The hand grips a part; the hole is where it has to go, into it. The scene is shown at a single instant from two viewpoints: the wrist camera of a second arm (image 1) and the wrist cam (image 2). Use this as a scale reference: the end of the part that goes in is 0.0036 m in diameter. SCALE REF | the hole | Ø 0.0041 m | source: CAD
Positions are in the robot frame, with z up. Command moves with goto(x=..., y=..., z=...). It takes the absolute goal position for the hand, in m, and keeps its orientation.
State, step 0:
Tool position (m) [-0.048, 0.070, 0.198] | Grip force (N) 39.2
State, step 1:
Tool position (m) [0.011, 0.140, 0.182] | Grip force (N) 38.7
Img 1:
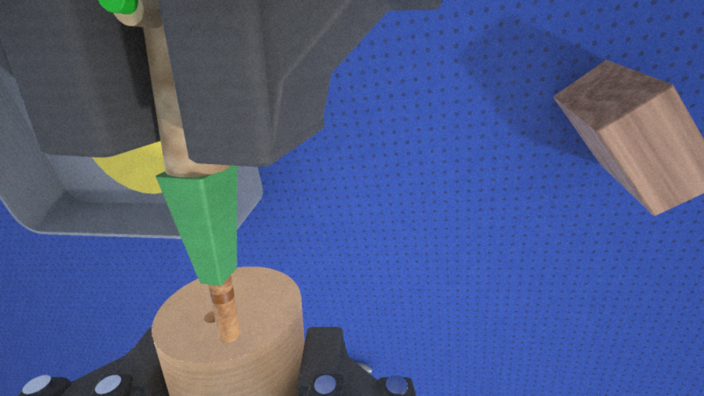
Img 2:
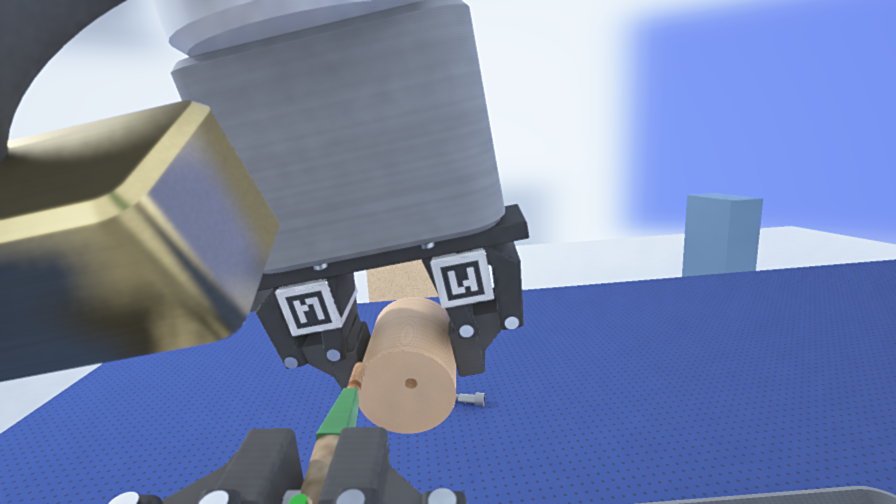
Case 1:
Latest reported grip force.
38.7 N

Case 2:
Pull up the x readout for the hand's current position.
0.011 m
